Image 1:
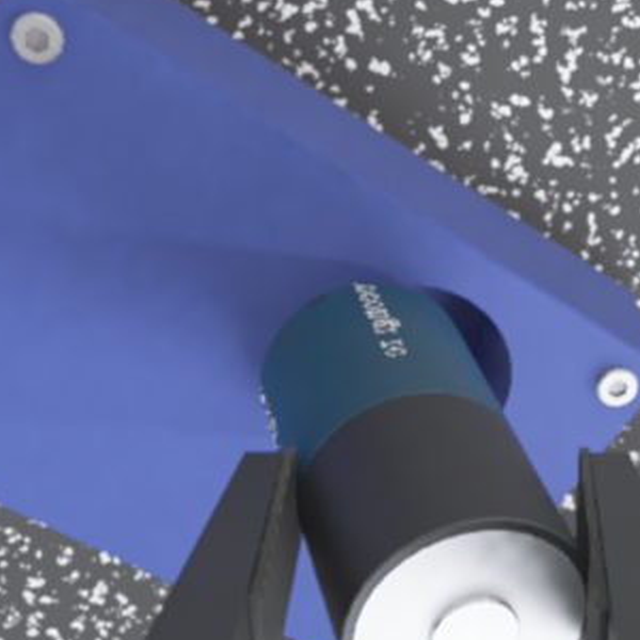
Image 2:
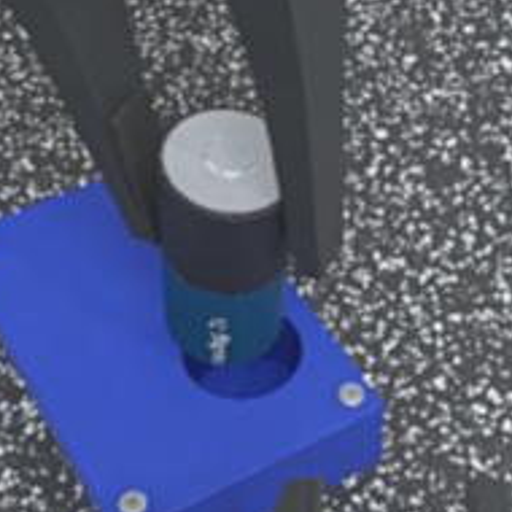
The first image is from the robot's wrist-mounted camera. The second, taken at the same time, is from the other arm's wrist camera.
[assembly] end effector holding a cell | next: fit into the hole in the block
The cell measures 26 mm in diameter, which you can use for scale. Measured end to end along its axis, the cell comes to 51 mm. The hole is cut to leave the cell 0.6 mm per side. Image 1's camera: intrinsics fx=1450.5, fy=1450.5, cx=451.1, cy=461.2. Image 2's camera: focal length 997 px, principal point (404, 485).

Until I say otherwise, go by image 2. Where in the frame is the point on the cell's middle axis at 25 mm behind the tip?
(226, 246)

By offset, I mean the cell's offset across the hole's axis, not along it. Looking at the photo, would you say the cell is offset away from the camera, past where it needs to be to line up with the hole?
Yes

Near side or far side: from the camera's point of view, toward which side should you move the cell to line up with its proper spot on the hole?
Near side

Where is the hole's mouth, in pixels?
(242, 350)

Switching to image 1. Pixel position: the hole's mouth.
(408, 380)

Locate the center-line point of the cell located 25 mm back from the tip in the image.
(410, 486)

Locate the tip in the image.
(363, 375)

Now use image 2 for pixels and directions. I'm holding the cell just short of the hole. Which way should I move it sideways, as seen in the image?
Right.

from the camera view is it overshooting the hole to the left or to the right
to the left

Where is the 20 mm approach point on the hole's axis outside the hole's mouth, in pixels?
(234, 291)

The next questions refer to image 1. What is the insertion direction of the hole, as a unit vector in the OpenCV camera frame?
[-0.12, -0.53, 0.84]

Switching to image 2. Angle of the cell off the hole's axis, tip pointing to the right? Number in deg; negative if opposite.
-6

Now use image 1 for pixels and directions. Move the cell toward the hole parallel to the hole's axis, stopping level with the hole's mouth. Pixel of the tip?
(360, 357)

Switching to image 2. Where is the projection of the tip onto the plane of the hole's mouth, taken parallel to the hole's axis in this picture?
(225, 329)

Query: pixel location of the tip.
(223, 316)

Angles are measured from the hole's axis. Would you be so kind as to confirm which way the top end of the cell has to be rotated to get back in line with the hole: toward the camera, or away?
Away

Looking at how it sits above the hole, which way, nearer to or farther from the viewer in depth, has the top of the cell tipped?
Toward the viewer
